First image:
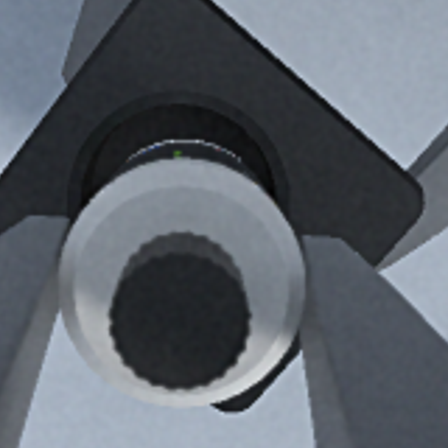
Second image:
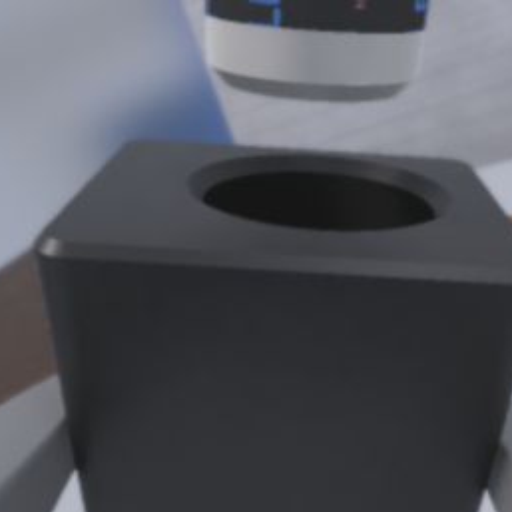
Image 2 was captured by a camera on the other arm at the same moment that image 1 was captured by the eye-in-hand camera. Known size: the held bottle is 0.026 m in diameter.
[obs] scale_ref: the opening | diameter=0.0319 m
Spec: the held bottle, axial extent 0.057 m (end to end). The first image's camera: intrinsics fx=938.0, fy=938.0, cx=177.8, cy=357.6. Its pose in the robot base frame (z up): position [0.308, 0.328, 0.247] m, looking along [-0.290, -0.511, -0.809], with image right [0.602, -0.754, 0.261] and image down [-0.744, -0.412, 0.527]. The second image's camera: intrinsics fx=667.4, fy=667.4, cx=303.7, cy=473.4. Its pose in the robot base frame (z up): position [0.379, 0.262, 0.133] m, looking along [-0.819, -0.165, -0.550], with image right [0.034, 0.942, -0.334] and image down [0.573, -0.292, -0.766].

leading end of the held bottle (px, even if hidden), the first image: [184, 228]
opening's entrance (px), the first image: [178, 206]
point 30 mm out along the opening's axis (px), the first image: [174, 236]
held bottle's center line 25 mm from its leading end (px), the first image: [182, 258]
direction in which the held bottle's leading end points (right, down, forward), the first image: [0.01, -0.28, 0.96]
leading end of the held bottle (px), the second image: [312, 85]
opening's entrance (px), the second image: [320, 187]
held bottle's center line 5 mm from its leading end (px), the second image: [314, 38]
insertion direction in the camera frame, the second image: [-0.06, 0.78, 0.62]
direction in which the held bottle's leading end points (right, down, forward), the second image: [-0.06, 0.78, 0.62]
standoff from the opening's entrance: 0.012 m
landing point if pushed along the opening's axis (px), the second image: [306, 185]
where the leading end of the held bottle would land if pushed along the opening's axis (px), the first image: [185, 217]
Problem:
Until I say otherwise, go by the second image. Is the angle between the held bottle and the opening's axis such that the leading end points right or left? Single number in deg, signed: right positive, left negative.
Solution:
0
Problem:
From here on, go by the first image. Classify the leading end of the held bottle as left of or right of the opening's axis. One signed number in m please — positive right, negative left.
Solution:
0.001
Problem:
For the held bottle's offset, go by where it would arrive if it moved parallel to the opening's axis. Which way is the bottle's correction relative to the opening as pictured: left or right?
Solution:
Left
